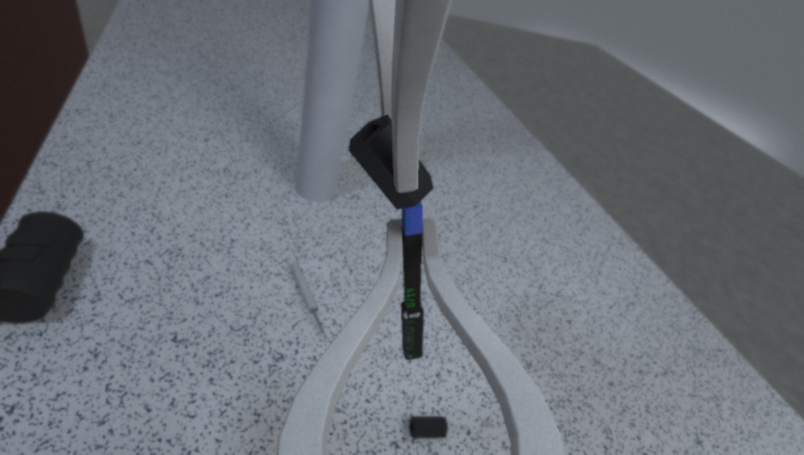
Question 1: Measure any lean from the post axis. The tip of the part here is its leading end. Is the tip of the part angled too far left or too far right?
Too far right

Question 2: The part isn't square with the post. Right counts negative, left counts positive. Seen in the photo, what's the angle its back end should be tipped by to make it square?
-32.1°

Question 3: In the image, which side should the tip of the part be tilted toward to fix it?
Left

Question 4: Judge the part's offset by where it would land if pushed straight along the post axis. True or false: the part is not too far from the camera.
True

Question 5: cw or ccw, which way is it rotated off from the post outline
ccw

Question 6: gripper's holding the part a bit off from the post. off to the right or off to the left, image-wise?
to the right

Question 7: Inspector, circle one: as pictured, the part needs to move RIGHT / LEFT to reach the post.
Left

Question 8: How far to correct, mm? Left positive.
0.8 mm

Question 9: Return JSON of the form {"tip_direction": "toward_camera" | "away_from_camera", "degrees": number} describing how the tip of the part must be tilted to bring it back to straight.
{"tip_direction": "away_from_camera", "degrees": 6.5}
